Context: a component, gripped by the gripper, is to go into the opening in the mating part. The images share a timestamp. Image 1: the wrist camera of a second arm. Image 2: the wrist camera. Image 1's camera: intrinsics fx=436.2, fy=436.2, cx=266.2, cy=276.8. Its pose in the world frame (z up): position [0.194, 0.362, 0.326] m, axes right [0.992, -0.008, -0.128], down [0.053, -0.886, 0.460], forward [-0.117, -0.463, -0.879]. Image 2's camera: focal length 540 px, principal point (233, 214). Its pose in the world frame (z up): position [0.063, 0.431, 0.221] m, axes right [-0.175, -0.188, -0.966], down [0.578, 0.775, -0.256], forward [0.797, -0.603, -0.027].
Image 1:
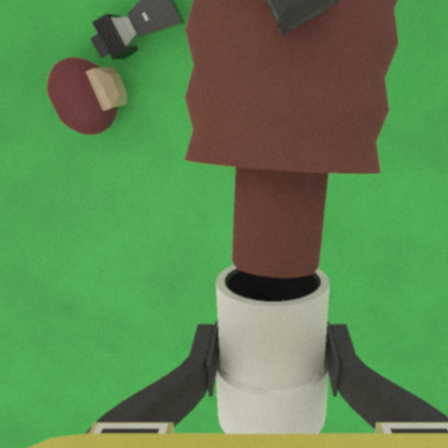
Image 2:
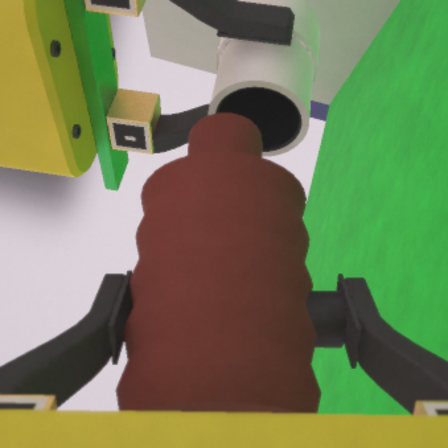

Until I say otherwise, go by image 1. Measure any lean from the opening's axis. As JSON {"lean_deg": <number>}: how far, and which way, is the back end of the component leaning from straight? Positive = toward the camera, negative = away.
{"lean_deg": -7}
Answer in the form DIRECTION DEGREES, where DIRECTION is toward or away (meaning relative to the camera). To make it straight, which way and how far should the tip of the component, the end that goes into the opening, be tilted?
away 7
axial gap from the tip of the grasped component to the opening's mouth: 8 mm
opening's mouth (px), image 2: (258, 121)
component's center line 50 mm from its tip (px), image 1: (290, 50)
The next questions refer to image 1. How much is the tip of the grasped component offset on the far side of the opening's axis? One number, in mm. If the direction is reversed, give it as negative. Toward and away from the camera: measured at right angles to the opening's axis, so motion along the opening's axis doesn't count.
-9
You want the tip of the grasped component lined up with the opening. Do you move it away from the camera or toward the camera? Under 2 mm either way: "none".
away
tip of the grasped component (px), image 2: (225, 137)
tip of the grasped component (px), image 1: (275, 265)
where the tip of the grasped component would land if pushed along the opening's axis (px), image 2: (229, 118)
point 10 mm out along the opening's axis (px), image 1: (272, 246)
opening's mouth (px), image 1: (272, 279)
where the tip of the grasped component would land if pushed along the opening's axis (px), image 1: (274, 294)
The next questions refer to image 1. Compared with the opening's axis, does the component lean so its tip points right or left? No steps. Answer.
left
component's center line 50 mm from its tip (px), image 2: (221, 284)
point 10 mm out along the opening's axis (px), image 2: (254, 144)
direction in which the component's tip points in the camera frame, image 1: [-0.06, 0.95, 0.29]
